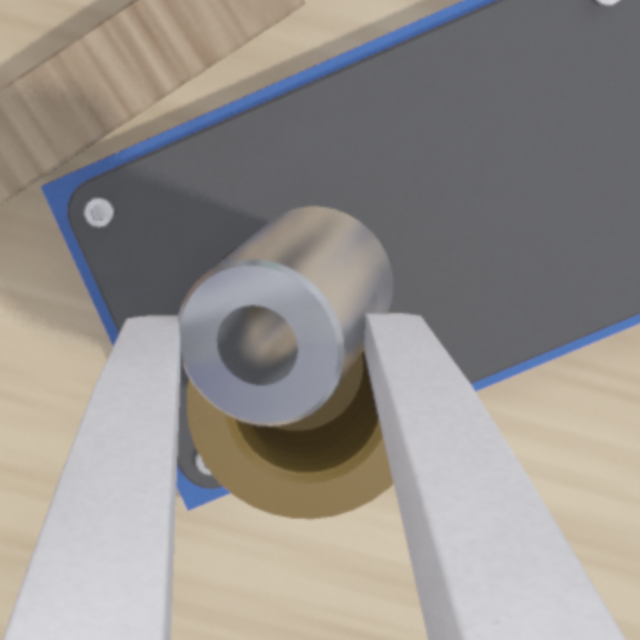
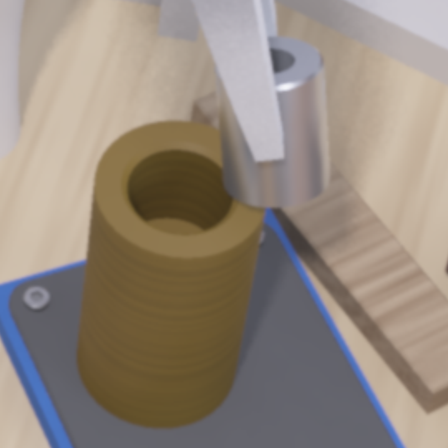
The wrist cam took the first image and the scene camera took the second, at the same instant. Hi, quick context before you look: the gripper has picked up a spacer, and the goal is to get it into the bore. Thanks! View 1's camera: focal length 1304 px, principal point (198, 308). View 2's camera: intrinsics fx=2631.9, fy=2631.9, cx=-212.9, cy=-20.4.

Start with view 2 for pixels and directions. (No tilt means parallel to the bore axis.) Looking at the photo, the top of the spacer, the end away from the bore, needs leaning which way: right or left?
right
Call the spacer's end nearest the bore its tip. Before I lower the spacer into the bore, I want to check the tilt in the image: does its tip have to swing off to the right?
No
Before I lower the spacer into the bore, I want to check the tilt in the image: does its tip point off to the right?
Yes
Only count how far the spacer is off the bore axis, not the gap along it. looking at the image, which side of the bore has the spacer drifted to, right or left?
right
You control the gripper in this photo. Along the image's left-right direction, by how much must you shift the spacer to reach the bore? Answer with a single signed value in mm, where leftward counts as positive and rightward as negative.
+16 mm
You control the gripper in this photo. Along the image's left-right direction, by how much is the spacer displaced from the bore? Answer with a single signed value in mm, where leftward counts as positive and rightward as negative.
-16 mm
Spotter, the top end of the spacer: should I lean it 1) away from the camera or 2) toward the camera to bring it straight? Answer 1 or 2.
2
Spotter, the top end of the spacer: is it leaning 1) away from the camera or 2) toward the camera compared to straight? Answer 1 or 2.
1
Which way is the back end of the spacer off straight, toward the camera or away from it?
Away from the camera, by 19°.
